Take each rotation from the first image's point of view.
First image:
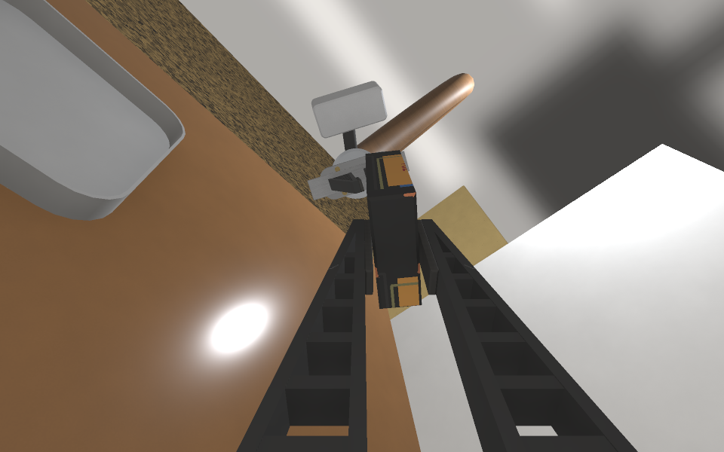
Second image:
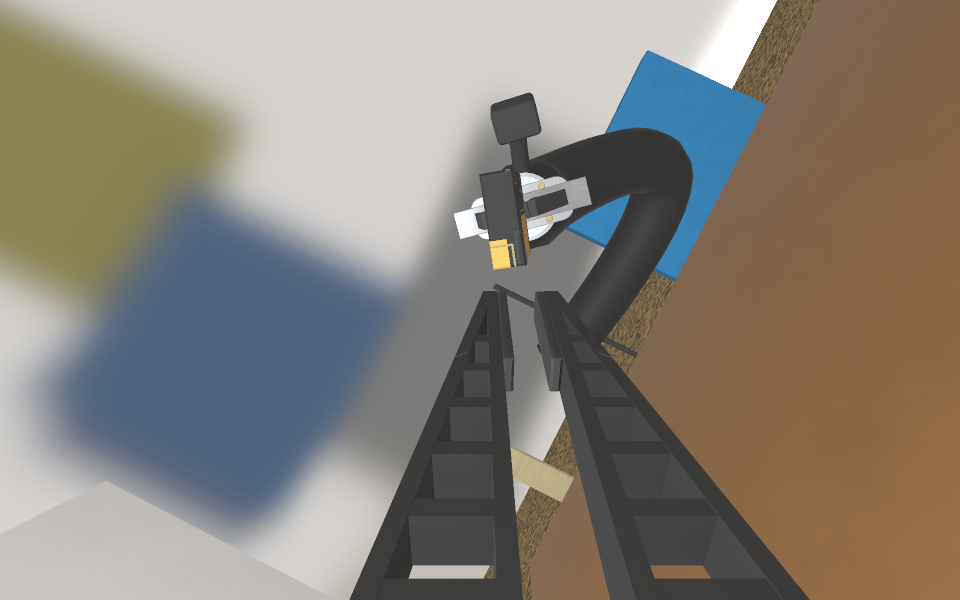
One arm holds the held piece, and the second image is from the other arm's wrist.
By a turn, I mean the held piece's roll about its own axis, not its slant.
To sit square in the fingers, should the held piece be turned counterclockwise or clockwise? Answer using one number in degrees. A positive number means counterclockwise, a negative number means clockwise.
-6

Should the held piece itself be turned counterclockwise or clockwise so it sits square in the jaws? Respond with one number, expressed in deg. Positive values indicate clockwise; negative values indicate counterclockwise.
6
